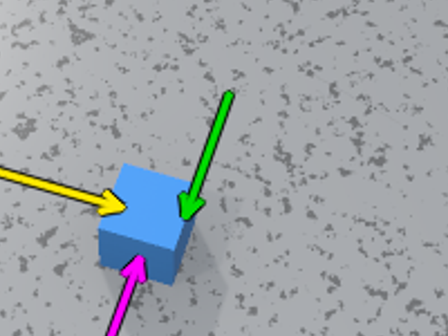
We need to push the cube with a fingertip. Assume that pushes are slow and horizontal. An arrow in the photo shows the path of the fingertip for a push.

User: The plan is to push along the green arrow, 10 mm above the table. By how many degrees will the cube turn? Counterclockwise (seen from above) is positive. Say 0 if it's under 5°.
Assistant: -24
